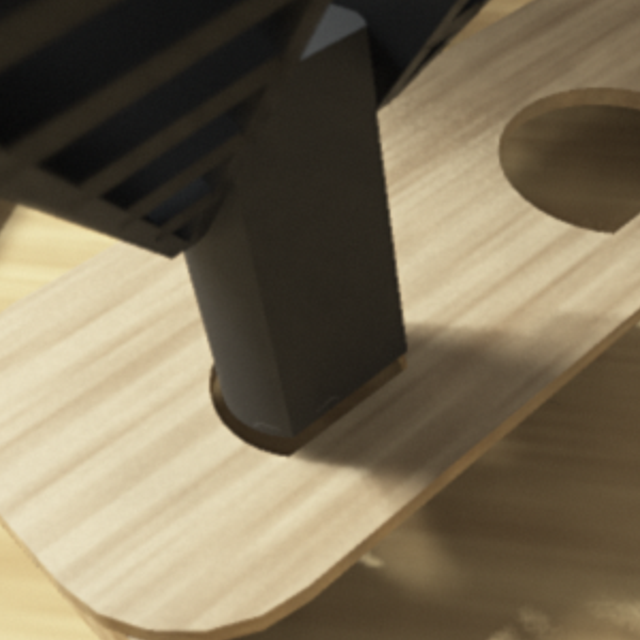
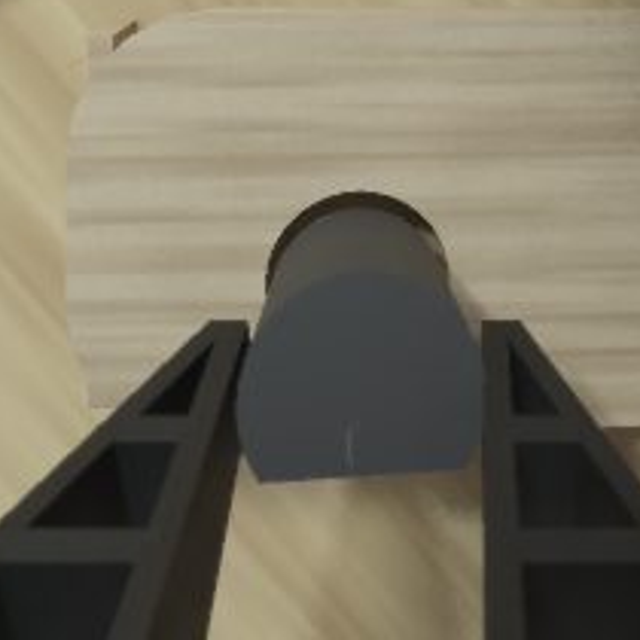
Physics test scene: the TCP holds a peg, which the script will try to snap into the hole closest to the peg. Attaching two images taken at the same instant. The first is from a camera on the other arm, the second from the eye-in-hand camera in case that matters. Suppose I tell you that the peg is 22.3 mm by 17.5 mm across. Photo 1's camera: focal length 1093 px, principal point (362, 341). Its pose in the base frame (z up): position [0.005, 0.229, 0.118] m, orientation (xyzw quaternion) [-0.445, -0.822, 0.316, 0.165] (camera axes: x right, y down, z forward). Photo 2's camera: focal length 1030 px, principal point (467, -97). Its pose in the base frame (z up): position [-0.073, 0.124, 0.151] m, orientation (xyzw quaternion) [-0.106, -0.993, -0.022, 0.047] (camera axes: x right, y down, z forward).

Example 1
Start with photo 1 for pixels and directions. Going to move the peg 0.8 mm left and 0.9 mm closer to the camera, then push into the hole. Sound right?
Not yet. That move goes the wrong way. Swing the peg's back end 6 deg right and 9 deg closer to the camera, pivoting on its tip. Shift the peg 0.8 mm left and 0.9 mm farther from the camera. Then push it straight in.
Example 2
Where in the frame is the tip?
(315, 370)
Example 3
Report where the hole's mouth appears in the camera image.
(309, 376)
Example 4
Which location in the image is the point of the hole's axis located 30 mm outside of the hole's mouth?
(295, 182)
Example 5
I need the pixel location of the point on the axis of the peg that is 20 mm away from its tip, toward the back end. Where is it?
(286, 229)
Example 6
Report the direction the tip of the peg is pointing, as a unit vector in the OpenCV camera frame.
[0.12, 0.76, 0.64]
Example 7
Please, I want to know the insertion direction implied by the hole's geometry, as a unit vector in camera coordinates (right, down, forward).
[0.01, 0.67, 0.75]
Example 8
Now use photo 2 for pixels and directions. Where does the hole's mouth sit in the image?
(358, 281)
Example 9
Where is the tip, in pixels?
(358, 297)
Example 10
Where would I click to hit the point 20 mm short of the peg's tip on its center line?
(360, 339)
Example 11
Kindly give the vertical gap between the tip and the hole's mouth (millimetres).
2.2
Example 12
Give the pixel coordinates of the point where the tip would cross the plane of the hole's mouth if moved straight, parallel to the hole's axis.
(358, 290)
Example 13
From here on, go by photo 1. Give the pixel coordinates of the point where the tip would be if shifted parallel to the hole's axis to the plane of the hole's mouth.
(316, 382)
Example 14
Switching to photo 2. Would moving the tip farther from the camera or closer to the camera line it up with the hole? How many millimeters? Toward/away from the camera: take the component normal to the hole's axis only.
1.2 mm closer
